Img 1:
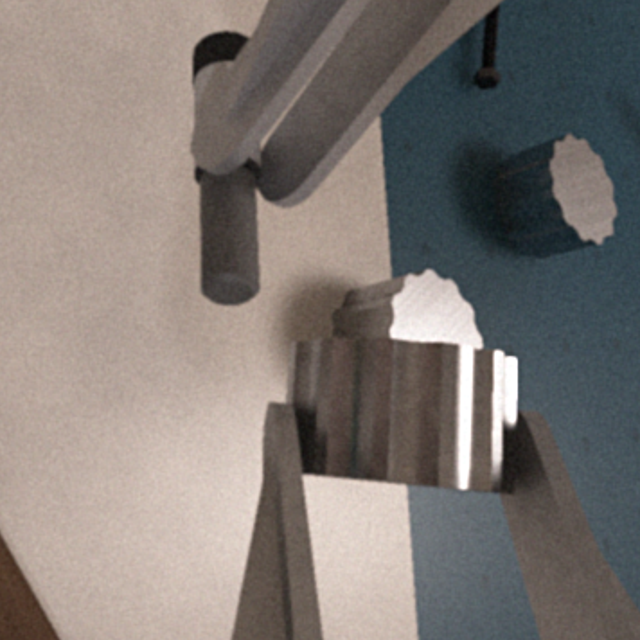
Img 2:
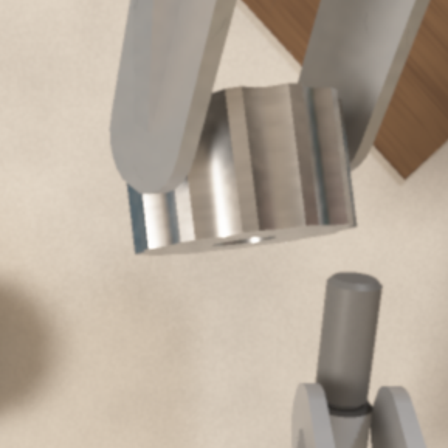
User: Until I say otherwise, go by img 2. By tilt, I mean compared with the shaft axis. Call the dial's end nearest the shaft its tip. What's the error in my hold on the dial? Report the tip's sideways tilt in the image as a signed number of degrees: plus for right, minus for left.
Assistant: 13°
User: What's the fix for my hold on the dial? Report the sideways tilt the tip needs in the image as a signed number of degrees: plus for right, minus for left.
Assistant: -13°
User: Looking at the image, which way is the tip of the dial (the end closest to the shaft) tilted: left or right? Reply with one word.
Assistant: right
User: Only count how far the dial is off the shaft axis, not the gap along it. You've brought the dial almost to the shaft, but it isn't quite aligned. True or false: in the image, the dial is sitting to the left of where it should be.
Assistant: True
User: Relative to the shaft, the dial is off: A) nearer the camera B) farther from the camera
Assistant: A
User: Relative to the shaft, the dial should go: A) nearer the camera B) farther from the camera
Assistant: B
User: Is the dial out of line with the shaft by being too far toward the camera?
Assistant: Yes
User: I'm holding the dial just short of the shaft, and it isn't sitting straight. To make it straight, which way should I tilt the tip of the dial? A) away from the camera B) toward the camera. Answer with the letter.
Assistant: A
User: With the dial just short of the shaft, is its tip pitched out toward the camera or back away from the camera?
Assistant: Out toward the camera
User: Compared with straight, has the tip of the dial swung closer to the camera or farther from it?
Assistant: closer
